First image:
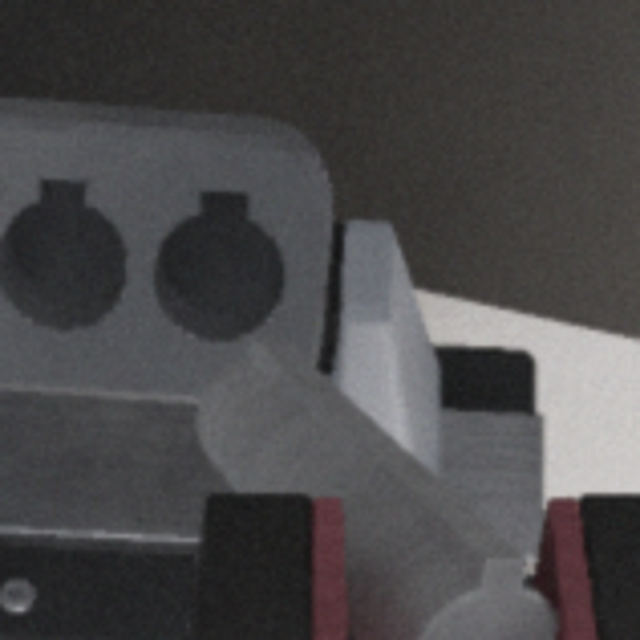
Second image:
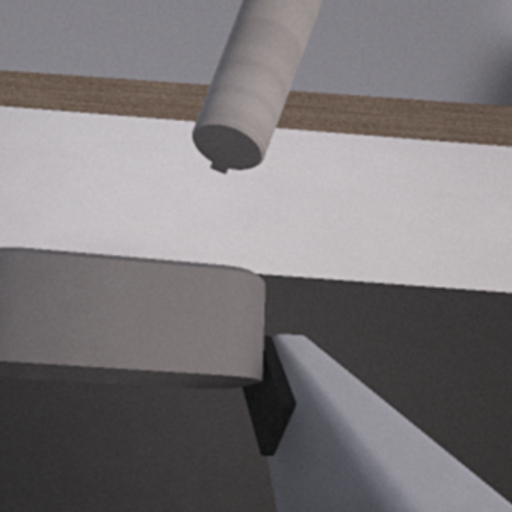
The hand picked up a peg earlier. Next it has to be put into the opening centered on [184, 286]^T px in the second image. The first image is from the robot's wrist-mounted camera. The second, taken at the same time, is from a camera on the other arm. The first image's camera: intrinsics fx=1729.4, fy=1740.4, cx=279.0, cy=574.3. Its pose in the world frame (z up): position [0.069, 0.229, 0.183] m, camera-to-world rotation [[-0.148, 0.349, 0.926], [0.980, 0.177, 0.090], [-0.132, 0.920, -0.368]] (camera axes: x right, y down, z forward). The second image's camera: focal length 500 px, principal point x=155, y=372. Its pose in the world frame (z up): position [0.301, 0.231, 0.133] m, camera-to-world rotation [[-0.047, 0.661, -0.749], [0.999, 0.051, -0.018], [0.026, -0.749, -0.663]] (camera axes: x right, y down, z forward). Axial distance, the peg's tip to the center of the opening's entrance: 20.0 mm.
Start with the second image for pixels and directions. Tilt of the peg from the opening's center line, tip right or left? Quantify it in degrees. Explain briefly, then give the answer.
Tip at x=226, y=148
20 mm back along its center line: x=268, y=37
If it were straight, that would be at x=231, y=30
The difference has a component of 37.7 px right
At about 6.32 px/mm, that's 37.7 / 6.32 = 6.0 mm
Its rear end leans asin(6.0 / 20) = 17° that way, so its tip points left
So: 17° left

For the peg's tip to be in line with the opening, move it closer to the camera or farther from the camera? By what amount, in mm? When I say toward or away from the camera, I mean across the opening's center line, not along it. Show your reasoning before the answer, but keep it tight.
The second image: tip at x=226, y=148, opening at x=184, y=286
The first image: tip at x=254, y=415, opening at x=219, y=276
Let g be the gap along the axis, d the offset away from the second image's camera, and s the offset to the right in the second image
s ≈ 5.9 mm
In the second image it looks 21.4 mm out along the axis: 0.96 g - 0.27 d + 0.01 s = 21.4
In the first image it looks 12.8 mm out along the axis: 0.21 g - 0.96 d + 0.18 s = 12.8
Solving: g = 20.0 mm, d = -7.8 mm
So: 7.8 mm farther

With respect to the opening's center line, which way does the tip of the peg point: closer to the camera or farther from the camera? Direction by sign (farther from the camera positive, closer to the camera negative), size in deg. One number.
-2

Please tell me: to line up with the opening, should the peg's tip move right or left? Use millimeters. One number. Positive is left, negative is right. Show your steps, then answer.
Tip at x=226, y=148, opening at x=184, y=286
Gap along the axis ≈ 20.0 mm
Pushed straight in, it lands at x=221, y=273
Its miss has a component of 37.0 px right
Scale that way ≈ 6.26 px/mm
Offset = 37.0 / 6.26 = 5.9 mm
So: 5.9

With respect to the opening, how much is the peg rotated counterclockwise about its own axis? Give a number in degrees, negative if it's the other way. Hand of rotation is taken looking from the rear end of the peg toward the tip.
-2

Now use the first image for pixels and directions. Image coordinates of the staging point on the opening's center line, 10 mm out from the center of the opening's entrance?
x=217, y=298

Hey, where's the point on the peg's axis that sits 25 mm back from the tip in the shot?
x=343, y=510

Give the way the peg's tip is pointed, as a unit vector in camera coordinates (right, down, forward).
[-0.31, -0.40, 0.86]

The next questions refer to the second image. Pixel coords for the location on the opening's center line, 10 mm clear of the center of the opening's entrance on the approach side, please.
x=186, y=229

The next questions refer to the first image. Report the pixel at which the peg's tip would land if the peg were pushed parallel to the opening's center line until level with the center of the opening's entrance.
x=254, y=361

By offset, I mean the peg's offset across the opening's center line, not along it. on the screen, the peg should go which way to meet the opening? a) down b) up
b

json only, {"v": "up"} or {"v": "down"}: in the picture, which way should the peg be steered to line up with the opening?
{"v": "up"}
